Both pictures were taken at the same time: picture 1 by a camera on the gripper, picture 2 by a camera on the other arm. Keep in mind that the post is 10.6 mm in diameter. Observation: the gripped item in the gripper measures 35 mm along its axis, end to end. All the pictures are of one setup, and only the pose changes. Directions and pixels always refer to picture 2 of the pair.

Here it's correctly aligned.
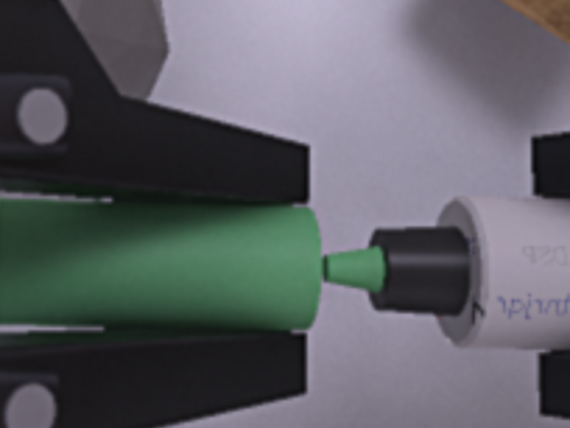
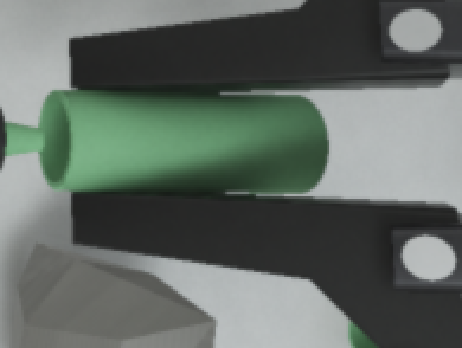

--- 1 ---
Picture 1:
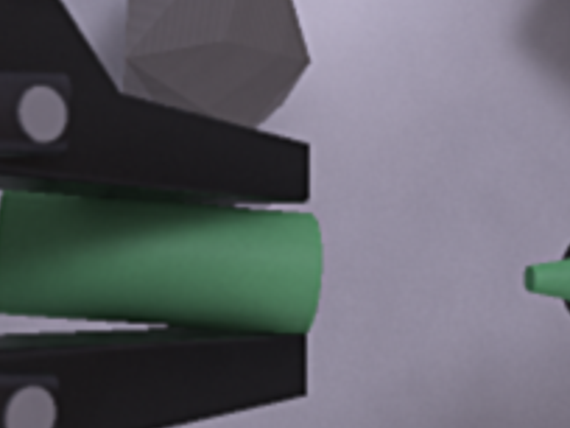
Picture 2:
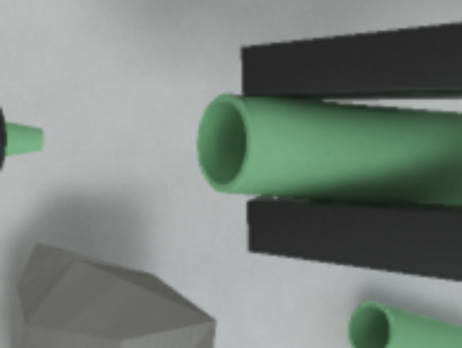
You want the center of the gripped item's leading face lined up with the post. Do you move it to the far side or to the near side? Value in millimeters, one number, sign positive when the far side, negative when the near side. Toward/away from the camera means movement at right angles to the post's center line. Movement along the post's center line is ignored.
-0.5
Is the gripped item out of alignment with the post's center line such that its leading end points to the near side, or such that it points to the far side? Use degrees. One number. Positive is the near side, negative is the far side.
0.0
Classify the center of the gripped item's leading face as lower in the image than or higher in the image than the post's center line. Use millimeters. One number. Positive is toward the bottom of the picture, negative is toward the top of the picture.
0.0
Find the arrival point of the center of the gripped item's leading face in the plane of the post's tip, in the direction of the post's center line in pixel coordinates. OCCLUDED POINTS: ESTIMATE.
x=39, y=139

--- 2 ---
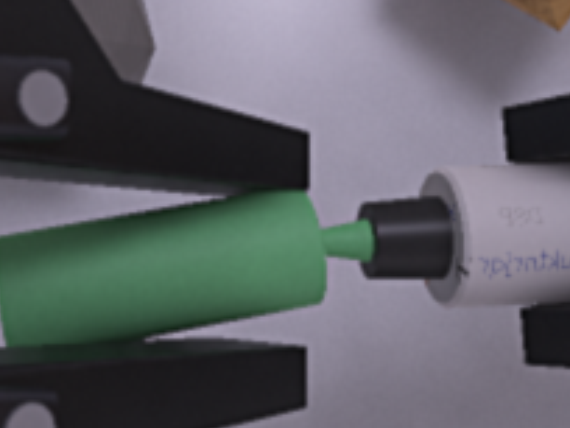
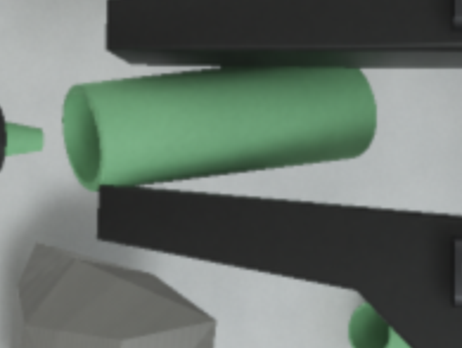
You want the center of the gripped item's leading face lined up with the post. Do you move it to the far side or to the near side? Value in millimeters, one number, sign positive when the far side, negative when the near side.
7.3
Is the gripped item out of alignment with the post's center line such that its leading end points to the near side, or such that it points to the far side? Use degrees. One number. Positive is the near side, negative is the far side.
-1.2
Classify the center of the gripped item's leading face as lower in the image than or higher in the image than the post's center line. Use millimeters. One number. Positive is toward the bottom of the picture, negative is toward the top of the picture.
-0.3
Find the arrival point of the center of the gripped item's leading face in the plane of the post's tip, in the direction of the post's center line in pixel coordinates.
x=59, y=137

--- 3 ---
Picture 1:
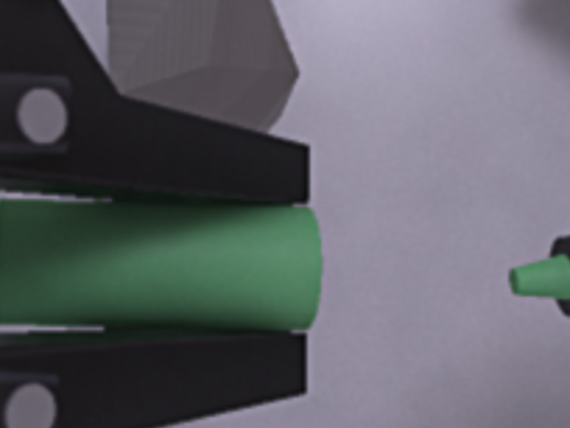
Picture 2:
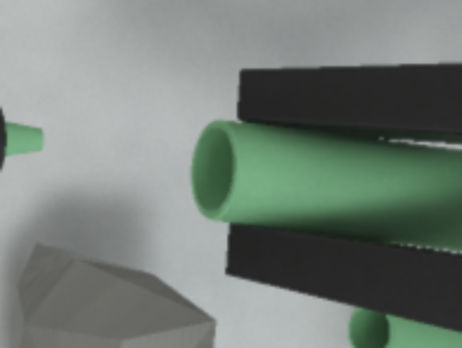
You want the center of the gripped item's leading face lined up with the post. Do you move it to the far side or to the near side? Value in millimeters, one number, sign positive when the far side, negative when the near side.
1.0
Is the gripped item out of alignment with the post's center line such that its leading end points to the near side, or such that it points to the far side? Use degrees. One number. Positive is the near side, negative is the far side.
-4.5
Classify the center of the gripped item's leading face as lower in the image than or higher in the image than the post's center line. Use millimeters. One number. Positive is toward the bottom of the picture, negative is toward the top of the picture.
3.7
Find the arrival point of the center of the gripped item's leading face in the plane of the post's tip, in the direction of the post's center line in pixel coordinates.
x=43, y=166

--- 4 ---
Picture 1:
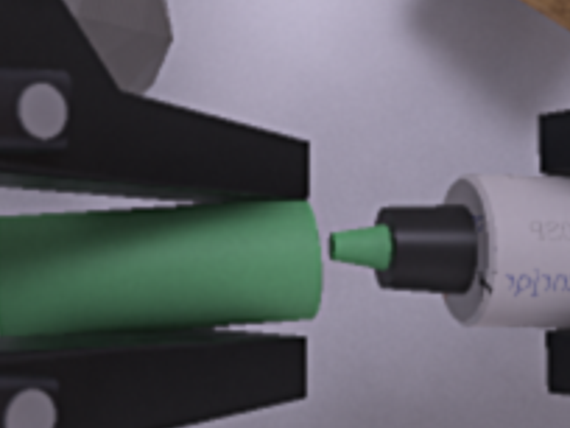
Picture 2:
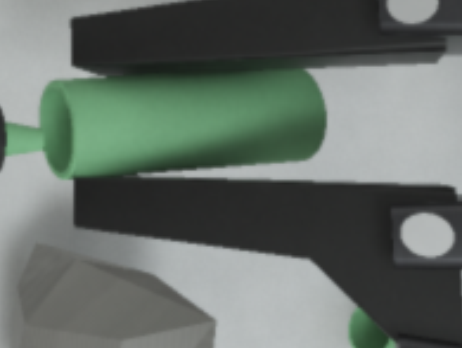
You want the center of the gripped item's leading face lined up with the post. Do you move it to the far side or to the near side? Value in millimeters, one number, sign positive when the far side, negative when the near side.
-0.7
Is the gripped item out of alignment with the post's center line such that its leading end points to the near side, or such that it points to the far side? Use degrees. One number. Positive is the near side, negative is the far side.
0.4
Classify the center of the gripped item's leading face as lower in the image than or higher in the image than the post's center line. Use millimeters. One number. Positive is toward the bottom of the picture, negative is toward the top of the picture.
-1.4
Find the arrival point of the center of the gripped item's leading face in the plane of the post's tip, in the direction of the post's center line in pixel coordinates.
x=38, y=129

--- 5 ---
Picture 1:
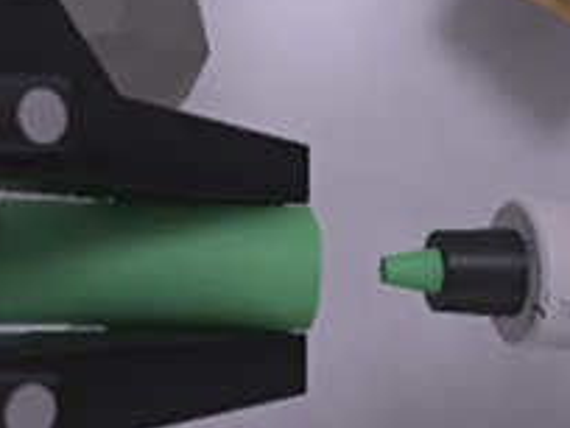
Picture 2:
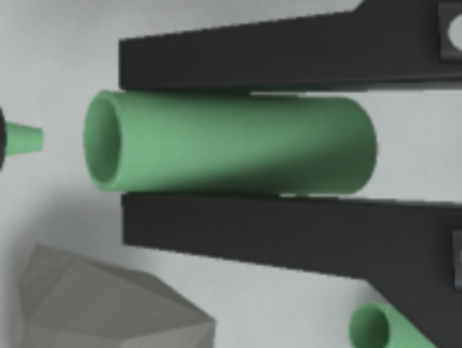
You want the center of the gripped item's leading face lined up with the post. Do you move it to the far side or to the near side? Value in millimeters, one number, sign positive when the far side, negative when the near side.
0.0
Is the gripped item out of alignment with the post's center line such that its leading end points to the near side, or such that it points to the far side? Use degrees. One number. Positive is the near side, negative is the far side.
0.2
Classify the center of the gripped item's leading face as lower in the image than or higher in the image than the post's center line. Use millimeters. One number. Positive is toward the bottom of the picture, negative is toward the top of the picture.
0.0
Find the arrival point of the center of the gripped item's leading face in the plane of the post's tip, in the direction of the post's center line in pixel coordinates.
x=40, y=139
